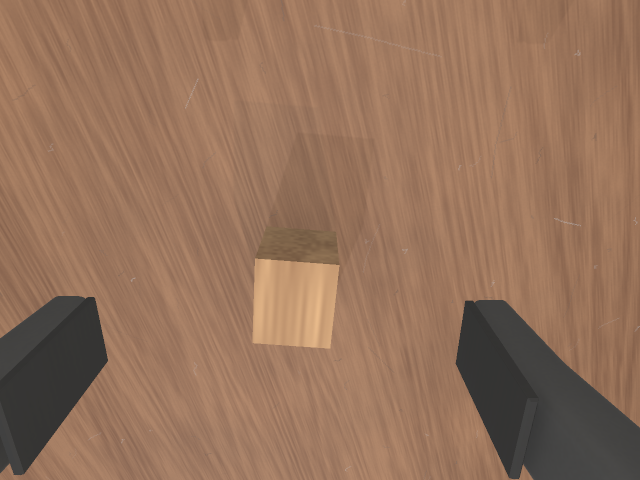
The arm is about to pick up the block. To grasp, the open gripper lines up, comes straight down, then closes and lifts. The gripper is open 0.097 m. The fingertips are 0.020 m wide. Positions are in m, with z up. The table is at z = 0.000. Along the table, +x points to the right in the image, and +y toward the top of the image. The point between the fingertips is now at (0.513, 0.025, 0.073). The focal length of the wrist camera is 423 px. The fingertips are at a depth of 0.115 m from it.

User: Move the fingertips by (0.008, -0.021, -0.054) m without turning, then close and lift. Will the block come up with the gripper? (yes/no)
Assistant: yes

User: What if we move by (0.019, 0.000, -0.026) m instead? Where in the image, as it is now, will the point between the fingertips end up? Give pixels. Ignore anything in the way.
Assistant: (346, 286)

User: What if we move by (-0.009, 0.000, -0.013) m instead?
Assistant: (254, 307)

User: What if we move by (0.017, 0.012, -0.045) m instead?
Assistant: (337, 231)

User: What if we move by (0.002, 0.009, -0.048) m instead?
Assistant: (296, 236)
